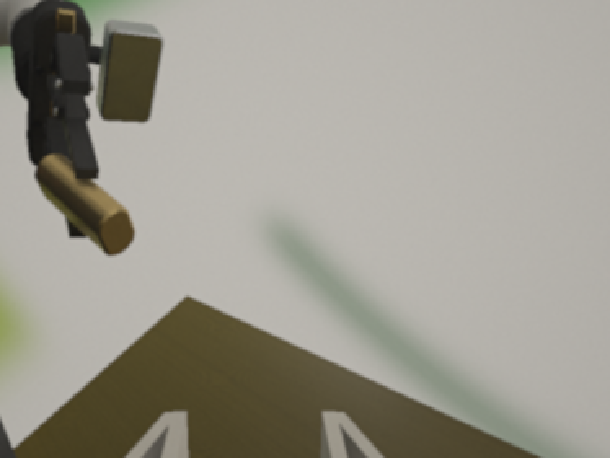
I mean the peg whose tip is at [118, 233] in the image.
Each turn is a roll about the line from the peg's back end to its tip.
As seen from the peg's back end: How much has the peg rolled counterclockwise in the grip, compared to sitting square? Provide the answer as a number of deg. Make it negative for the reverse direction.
-24.7
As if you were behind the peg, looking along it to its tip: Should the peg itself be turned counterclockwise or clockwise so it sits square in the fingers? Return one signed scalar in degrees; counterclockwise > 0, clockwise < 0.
24.7
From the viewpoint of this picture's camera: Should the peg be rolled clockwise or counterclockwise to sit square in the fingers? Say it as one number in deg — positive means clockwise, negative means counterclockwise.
24.7
